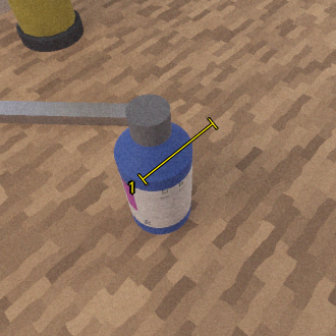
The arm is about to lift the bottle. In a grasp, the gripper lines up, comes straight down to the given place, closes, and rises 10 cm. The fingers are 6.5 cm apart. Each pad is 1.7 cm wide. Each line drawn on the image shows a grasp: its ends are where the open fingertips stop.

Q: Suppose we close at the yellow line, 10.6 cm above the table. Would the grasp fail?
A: Yes.
